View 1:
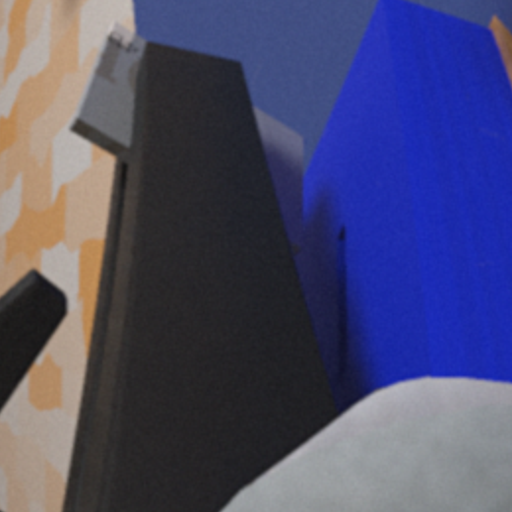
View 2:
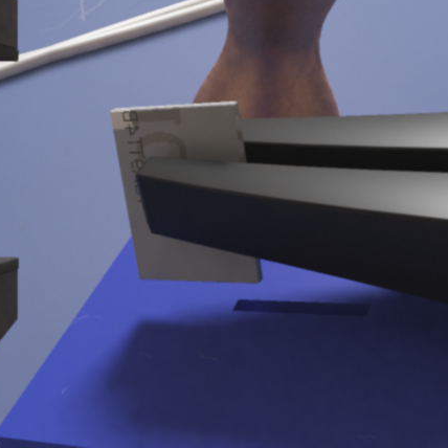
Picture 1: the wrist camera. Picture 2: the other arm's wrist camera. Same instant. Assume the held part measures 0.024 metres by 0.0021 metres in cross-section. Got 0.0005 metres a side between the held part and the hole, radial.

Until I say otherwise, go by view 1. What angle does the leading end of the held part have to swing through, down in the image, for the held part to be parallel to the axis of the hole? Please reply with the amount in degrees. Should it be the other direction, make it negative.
-13.4
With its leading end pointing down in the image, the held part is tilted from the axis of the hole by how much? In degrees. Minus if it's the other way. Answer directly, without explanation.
13.4
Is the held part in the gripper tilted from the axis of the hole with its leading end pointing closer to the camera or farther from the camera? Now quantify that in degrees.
farther, 11.7 degrees
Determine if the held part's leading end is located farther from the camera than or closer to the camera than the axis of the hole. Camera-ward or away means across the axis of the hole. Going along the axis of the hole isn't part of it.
farther
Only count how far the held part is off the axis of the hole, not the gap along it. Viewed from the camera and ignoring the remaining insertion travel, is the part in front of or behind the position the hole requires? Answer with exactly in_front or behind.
behind
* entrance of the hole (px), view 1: (342, 297)
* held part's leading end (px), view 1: (299, 193)
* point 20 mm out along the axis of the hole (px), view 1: (180, 253)
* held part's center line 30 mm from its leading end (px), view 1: (105, 78)
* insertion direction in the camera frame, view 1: [0.96, 0.28, 0.04]
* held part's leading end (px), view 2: (199, 279)
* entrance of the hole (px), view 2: (299, 307)
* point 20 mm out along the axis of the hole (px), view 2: (271, 215)
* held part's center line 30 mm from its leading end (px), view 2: (173, 117)
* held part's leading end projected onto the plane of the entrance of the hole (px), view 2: (208, 304)
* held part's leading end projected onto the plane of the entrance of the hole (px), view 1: (339, 205)
